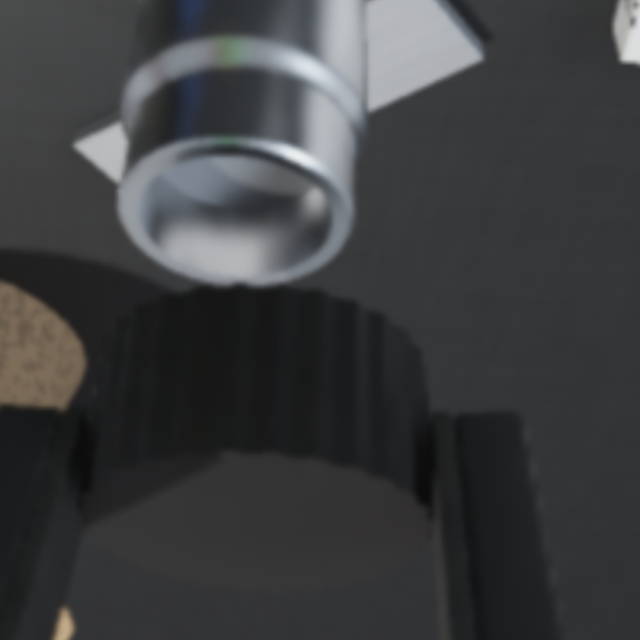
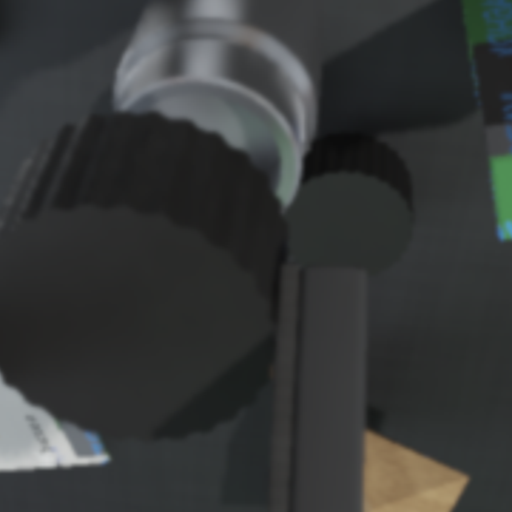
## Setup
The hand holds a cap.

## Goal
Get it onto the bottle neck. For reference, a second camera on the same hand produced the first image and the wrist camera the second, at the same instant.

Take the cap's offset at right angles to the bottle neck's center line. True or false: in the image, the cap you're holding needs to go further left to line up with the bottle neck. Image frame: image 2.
False
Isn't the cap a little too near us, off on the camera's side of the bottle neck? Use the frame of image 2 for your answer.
Yes
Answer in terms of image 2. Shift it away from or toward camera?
Away
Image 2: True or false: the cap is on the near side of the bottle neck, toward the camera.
True
